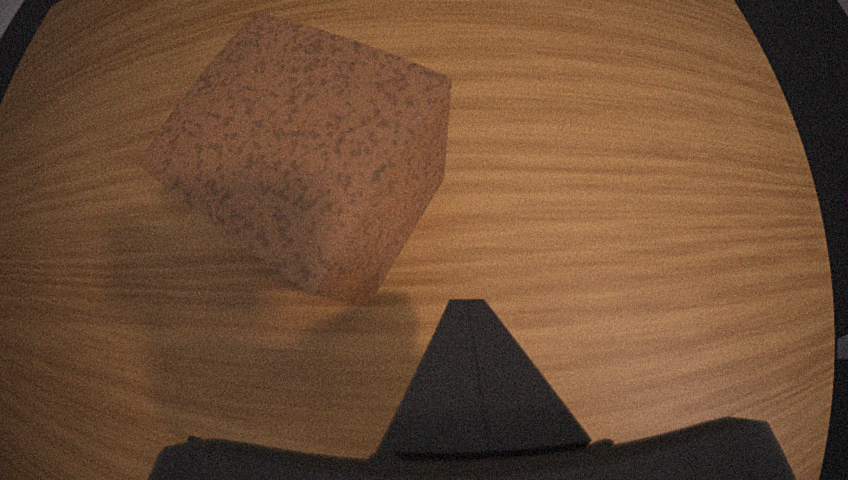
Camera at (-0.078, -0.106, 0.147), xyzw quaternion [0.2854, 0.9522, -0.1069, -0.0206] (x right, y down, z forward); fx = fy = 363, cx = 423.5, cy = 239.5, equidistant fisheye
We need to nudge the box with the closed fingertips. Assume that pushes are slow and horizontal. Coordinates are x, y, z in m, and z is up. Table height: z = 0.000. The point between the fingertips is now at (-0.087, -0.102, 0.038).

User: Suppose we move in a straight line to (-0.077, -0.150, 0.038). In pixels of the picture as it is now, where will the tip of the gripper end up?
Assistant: (354, 205)

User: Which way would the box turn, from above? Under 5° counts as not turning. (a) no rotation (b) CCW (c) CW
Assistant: a
